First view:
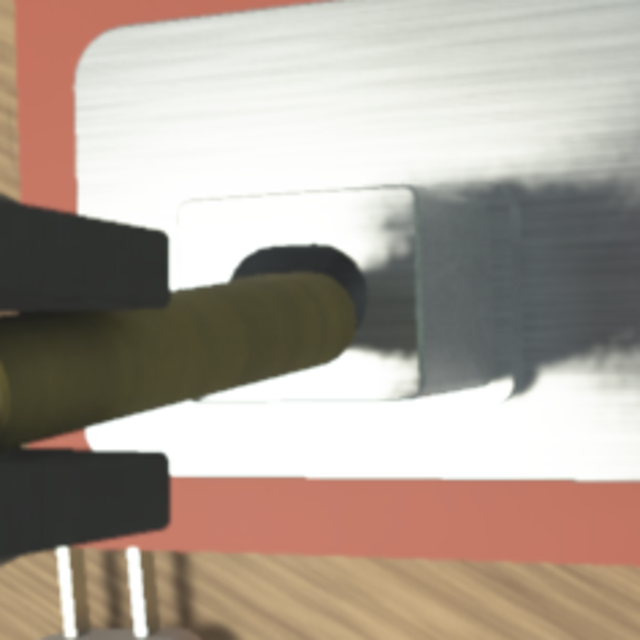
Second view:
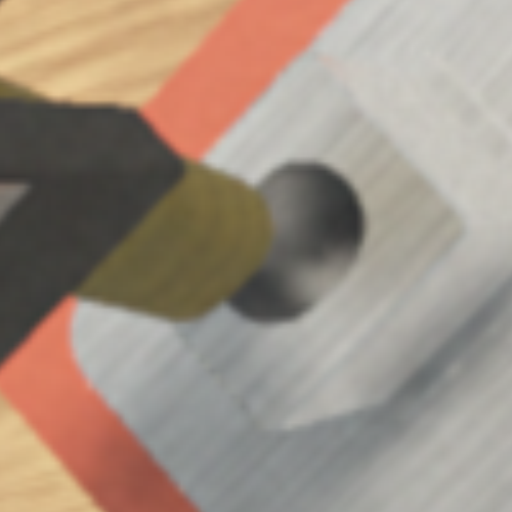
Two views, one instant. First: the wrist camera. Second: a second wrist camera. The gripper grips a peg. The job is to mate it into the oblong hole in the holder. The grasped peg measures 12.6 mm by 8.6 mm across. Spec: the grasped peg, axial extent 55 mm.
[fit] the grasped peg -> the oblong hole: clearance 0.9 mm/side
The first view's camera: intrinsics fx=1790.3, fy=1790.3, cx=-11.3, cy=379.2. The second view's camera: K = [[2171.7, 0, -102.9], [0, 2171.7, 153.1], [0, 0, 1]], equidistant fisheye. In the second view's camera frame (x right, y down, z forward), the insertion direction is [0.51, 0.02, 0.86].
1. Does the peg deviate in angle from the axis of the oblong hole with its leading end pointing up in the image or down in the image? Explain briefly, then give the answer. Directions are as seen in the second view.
Leading end at [203, 249]
10 mm back along its center line: [153, 233]
If it were straight, that would be at [149, 251]
The difference has a component of 18.4 px up in the image
At about 13.84 px/mm, that's 18.4 / 13.84 = 1.3 mm
Its back end leans asin(1.3 / 10) = 7° that way, so its leading end points down in the image
=> down
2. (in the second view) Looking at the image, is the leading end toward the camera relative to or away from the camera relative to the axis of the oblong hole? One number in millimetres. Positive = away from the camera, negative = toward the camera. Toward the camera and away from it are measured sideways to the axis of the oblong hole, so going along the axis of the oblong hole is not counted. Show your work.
The second view: leading end at [203, 249], oblong hole at [287, 243]
The first view: leading end at [292, 320], oblong hole at [294, 297]
Let g be the gap along the axis, d the offset away from the second view's camera, and s the offset downward in the second view
s ≈ 0.2 mm
In the second view it looks 6.4 mm out along the axis: 0.35 g + 0.94 d = 6.4
In the first view it looks 0.2 mm out along the axis: 0.33 g - 0.73 d - 0.6 s = 0.2
Solving: g = 8.8 mm, d = 3.5 mm
=> 3.5
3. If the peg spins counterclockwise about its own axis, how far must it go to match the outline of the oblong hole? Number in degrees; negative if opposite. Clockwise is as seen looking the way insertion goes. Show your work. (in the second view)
Across its leading end, its midline runs from [146, 304] to [260, 193]
Matched to the oblong hole, that would run from [147, 305] to [260, 192]
So it's rolled about 1° clockwise
=> 1
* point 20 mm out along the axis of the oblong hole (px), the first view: [217, 296]
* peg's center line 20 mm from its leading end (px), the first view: [185, 342]
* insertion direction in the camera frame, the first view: [0.48, -0.04, 0.87]
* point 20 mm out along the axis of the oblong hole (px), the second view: [188, 246]
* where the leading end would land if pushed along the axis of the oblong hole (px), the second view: [245, 247]
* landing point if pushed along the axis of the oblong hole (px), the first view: [323, 319]
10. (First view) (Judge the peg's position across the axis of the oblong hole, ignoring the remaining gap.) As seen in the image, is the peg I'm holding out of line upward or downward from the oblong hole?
downward
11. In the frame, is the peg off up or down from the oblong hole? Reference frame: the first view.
down
